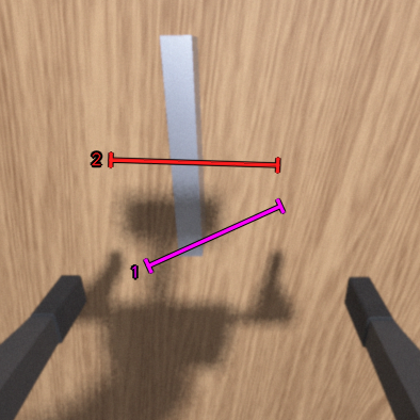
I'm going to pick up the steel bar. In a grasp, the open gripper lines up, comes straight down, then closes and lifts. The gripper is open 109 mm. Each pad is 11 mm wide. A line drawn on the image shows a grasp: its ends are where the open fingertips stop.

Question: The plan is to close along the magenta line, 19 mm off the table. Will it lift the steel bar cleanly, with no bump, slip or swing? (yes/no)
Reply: no
